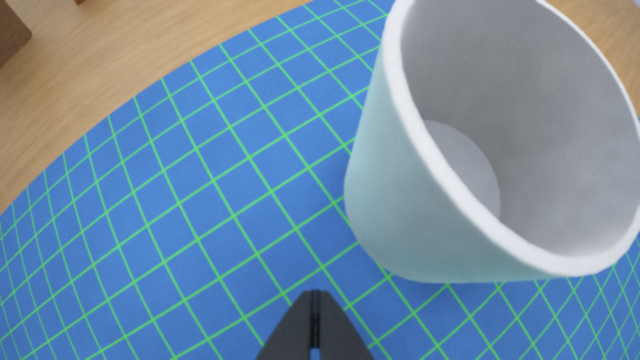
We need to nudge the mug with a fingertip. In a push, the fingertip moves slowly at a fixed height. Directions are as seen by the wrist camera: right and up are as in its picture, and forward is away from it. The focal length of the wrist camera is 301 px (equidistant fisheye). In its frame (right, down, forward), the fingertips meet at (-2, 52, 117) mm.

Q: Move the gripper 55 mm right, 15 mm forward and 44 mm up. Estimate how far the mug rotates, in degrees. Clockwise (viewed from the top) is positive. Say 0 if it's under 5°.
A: 0
